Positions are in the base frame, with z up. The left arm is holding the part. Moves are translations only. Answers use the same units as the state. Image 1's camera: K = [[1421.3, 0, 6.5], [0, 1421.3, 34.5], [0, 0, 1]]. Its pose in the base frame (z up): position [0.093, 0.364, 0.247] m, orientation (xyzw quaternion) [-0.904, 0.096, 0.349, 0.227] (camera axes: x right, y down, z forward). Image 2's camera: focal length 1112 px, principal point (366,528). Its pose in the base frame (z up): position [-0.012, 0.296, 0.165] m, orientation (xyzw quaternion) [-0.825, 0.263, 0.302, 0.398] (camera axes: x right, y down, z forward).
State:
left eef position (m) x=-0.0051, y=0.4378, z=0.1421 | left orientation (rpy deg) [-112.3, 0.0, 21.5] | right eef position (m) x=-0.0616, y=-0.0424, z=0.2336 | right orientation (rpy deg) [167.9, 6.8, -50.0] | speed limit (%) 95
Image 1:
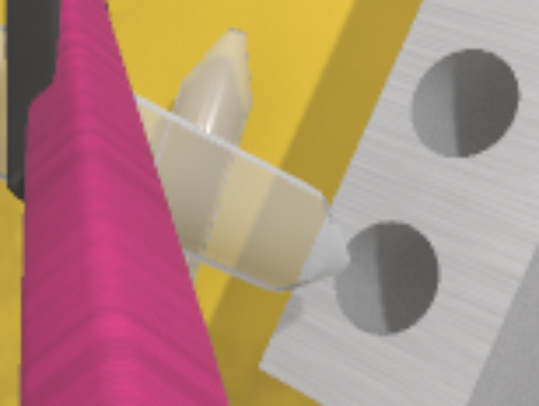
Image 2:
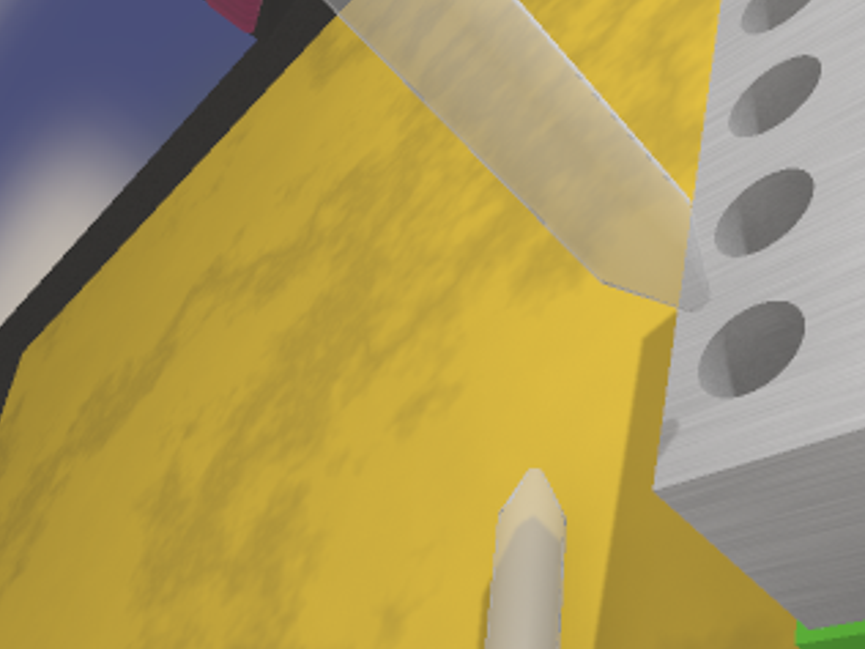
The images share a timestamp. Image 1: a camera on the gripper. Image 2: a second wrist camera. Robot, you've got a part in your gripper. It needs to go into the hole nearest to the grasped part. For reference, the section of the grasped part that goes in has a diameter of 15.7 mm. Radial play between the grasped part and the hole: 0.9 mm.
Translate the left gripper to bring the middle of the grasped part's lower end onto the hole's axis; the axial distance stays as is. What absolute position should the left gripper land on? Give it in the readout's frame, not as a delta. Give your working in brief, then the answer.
Now at x=-0.0051, y=0.4378, z=0.1421
Move by x=0.0007, y=0.0003, z=0.0000
x: -0.0051 + 0.0007 = -0.0044
y: 0.4378 + 0.0003 = 0.4381
z: 0.1421 + 0.0000 = 0.1421
Final answer: x=-0.0044, y=0.4381, z=0.1421
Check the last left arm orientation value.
[-112.3, 0.0, 21.5]
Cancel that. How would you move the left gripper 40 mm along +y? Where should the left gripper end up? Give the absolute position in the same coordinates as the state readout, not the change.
x=-0.0051, y=0.4778, z=0.1421
